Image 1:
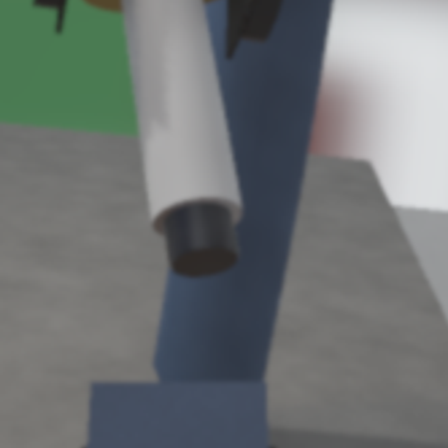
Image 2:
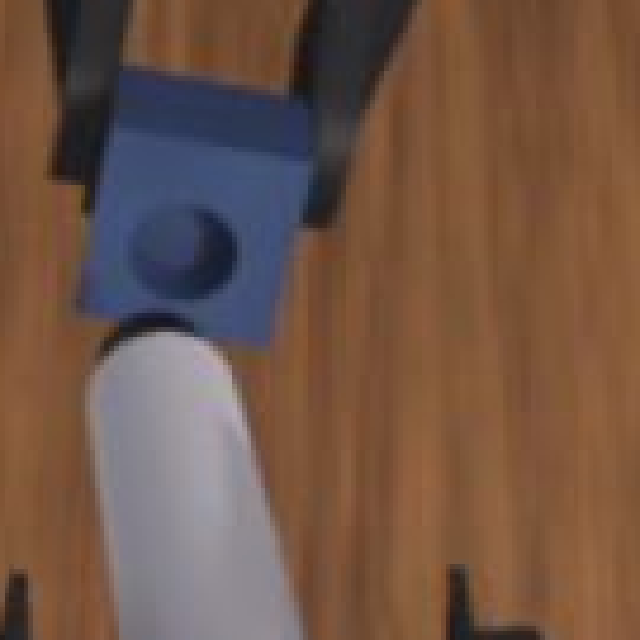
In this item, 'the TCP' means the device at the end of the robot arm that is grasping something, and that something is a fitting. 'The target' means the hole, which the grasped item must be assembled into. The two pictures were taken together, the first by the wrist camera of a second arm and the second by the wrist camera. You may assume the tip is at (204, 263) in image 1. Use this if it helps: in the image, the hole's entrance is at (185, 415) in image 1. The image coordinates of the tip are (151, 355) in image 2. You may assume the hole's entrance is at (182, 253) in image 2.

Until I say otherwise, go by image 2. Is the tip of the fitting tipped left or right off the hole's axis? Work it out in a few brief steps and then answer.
Tip at (151, 355)
30 mm back along its center line: (196, 568)
If it were straight, that would be at (135, 569)
The difference has a component of 61.1 px right
At about 13.55 px/mm, that's 61.1 / 13.55 = 4.5 mm
Its tail end leans asin(4.5 / 30) = 9° that way, so its tip points left
Answer: Left
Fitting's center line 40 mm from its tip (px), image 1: (166, 29)
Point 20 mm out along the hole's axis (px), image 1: (187, 270)
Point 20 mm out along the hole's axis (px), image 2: (177, 359)
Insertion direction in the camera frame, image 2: [-0.02, -0.36, 0.93]
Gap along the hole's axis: 20.9 mm
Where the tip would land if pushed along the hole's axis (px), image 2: (160, 244)
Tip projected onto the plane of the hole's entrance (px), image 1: (204, 414)

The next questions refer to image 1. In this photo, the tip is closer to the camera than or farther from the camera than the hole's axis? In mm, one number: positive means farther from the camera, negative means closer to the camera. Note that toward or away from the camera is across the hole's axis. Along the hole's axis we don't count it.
-0.5
